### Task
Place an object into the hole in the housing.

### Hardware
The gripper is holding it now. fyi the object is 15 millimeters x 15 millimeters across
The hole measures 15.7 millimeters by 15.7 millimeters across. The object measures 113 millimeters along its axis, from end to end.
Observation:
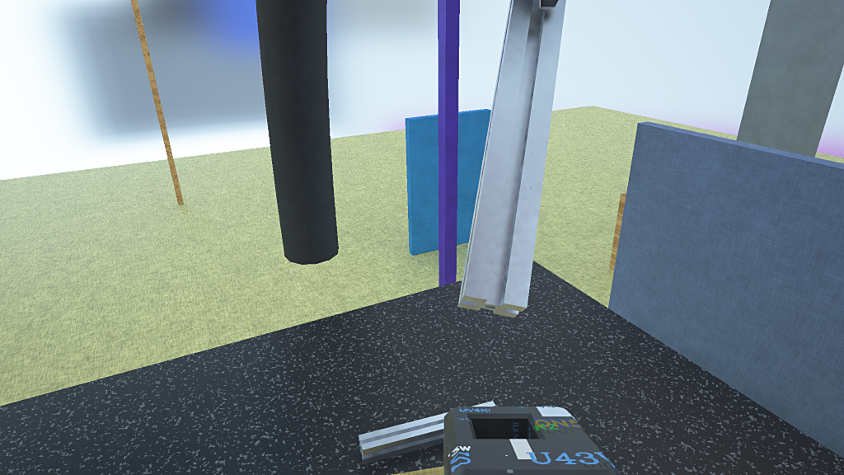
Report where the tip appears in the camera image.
[490, 307]
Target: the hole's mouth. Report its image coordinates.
[503, 425]
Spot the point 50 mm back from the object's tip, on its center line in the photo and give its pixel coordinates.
[516, 132]
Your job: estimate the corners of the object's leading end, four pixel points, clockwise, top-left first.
[464, 295], [527, 307], [513, 317], [457, 306]
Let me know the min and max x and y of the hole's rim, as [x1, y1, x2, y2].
[470, 414, 540, 437]
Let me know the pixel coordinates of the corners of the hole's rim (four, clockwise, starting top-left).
[470, 414], [527, 414], [540, 437], [477, 437]
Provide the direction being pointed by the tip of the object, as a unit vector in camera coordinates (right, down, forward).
[-0.19, 0.93, -0.31]
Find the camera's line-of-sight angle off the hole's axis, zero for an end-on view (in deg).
70°
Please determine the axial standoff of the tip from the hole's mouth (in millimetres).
31.8 mm
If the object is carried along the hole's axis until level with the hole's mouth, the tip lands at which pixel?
[490, 434]
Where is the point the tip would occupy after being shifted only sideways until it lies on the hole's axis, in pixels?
[503, 303]
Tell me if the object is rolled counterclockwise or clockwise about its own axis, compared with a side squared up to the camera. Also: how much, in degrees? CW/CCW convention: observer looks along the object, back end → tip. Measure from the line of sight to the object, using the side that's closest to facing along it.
Counterclockwise, 7°
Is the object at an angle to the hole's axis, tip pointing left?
Yes
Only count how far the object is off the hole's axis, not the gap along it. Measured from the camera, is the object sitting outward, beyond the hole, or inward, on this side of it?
Inward
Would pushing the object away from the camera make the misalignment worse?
No
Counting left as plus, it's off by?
3.4 mm
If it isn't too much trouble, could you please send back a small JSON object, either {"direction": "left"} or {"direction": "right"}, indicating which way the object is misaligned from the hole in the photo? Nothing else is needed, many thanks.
{"direction": "left"}
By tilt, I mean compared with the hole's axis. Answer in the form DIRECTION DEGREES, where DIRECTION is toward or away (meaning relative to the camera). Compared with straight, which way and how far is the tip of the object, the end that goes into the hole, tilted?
toward 20
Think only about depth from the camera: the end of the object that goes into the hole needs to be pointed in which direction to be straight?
Away from the camera
